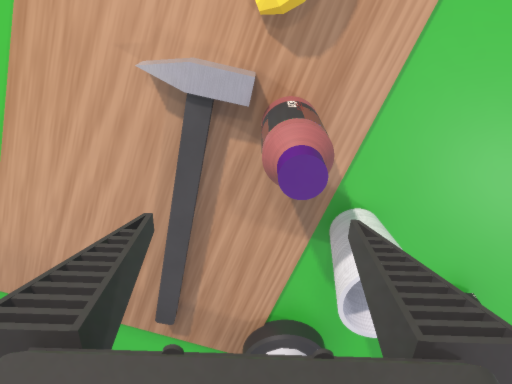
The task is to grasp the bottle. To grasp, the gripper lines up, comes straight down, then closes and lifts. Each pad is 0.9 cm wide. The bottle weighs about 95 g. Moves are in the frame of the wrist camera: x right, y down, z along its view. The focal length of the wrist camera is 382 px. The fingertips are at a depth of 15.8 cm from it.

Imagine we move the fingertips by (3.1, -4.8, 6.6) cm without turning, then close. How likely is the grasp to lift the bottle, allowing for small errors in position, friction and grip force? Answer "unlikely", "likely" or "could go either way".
unlikely
